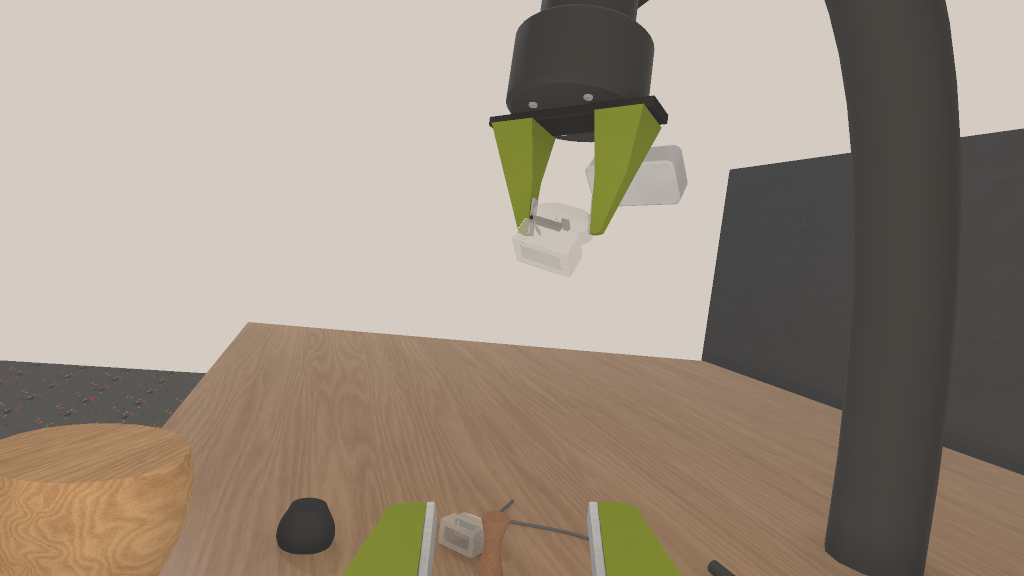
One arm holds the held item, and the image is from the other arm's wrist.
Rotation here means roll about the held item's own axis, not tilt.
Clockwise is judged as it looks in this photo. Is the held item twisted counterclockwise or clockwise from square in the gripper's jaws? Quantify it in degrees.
clockwise, 15°
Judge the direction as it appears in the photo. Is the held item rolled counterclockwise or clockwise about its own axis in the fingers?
clockwise
